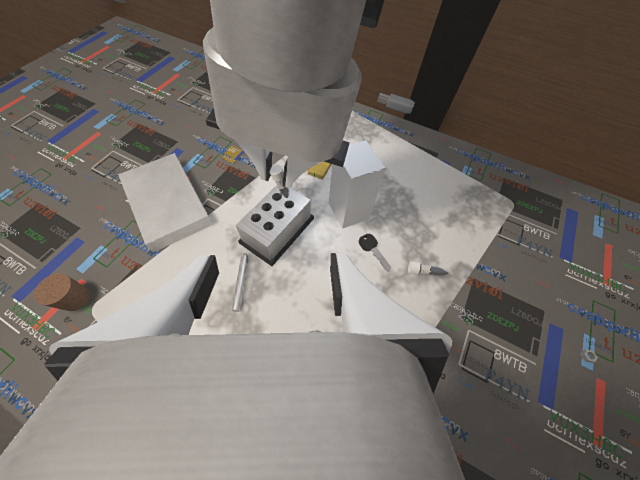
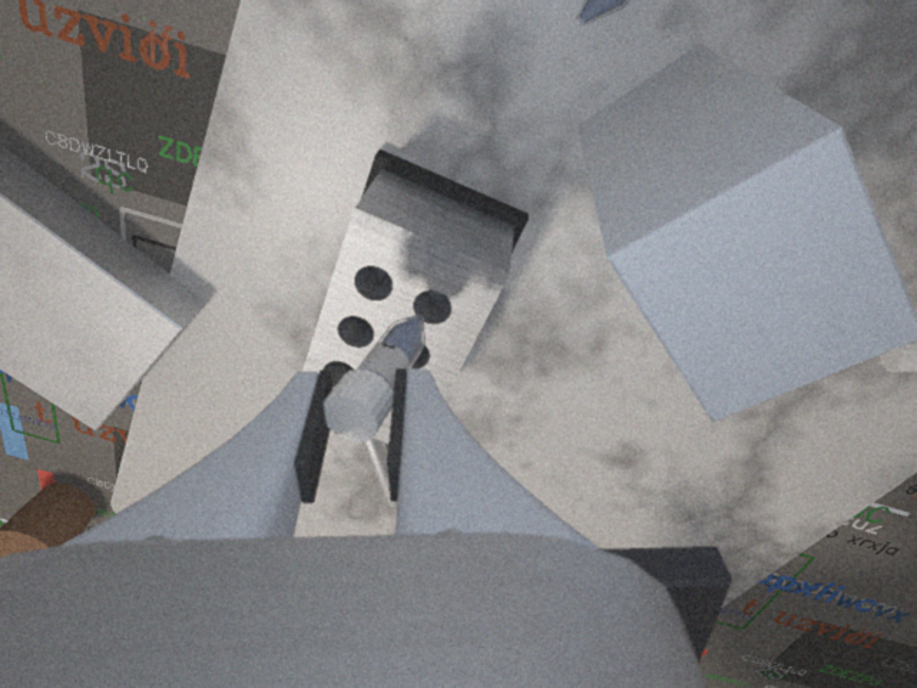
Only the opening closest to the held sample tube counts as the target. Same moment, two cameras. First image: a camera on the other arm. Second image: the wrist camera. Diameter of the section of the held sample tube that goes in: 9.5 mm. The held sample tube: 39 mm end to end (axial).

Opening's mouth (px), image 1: (289,204)
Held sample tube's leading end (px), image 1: (287,197)
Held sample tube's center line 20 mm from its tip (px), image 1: (281,184)
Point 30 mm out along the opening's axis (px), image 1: (287,185)
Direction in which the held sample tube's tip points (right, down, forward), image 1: [0.17, 0.50, 0.85]
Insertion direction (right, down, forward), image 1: [-0.02, 0.48, 0.88]
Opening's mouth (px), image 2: (432,307)
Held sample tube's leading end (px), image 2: (419,318)
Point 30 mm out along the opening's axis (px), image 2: (412,376)
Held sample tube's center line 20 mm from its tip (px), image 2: (387,364)
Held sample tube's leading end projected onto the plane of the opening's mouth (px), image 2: (424,301)
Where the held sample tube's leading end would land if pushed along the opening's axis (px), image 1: (287,202)
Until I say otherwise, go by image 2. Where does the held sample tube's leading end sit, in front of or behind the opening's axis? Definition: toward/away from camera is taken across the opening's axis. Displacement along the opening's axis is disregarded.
In front
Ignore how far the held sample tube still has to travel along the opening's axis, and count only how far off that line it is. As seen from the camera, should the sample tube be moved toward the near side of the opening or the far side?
far
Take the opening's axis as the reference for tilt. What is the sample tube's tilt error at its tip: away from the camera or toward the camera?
The tip is off by 4° toward the camera.
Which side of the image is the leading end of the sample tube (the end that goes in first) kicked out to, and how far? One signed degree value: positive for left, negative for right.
-10°
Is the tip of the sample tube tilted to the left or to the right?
The tip is tilted to the right.
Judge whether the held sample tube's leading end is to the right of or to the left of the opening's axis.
Left
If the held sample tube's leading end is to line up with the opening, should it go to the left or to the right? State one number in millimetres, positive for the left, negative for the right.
-2.3
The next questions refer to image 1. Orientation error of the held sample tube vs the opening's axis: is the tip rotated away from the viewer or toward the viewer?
Toward
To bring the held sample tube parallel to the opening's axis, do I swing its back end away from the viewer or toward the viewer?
Toward
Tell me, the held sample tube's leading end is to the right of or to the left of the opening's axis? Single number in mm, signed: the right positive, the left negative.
-1.2
